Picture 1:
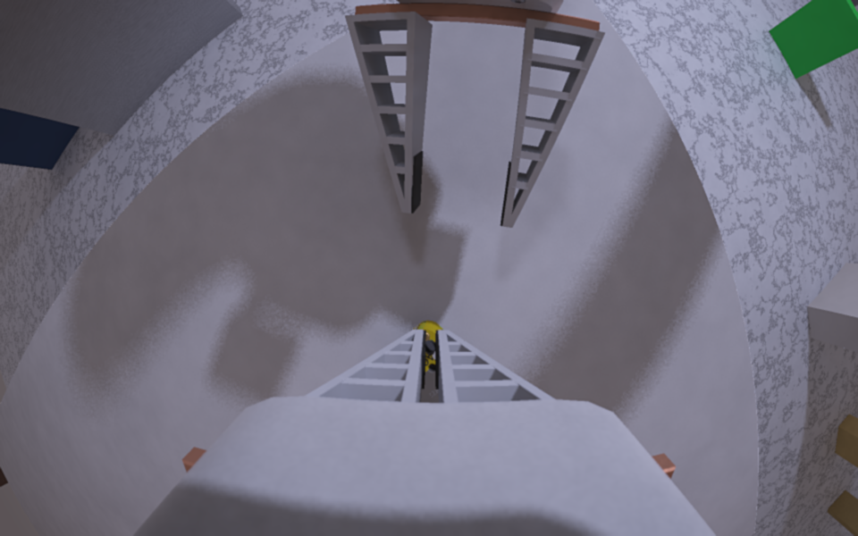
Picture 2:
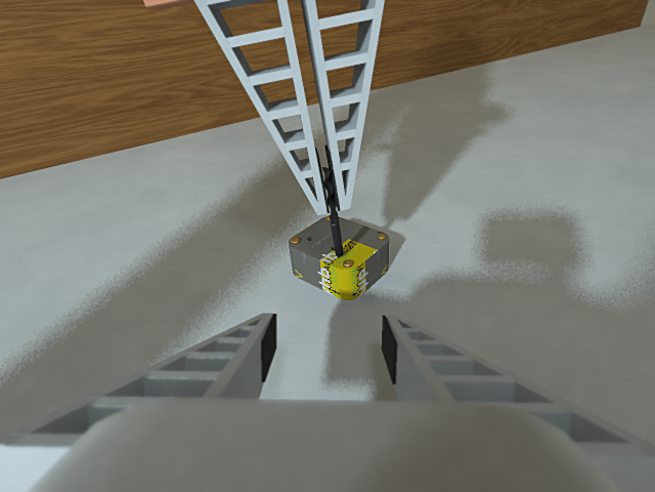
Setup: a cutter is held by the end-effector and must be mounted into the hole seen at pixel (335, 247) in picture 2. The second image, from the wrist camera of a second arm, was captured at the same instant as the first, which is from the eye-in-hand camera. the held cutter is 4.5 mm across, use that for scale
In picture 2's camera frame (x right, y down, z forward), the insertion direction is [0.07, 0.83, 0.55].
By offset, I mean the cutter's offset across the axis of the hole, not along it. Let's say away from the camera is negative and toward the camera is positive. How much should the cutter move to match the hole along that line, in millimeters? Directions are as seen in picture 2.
-10.1 mm

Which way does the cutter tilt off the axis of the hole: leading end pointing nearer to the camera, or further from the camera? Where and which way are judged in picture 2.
further

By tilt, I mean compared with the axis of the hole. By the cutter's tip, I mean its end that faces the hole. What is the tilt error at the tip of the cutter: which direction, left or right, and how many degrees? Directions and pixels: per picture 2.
Right, 3°

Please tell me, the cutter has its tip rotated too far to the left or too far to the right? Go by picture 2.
Too far to the right.

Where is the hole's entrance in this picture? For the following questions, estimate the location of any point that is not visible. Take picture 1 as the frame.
(432, 368)

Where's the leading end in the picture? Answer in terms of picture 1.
(430, 351)

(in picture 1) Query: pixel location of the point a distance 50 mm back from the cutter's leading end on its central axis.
(430, 347)

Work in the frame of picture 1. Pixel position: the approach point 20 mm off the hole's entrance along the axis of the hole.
(428, 382)

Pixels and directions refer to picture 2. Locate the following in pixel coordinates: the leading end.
(339, 254)

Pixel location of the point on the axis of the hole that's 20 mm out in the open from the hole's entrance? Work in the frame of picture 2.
(333, 217)

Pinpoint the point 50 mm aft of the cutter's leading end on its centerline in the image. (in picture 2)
(329, 188)

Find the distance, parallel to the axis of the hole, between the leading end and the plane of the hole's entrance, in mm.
2.5 mm

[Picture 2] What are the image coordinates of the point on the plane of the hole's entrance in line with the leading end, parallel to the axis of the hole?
(339, 257)

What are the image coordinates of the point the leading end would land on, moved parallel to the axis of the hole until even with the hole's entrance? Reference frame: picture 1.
(430, 349)

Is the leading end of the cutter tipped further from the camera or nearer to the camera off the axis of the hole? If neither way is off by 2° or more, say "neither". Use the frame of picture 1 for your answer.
further

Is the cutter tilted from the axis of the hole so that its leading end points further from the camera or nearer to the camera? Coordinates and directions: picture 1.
further

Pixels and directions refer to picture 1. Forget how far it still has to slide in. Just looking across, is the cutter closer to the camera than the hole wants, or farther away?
closer

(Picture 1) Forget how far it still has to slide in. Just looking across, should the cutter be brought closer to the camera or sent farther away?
farther away
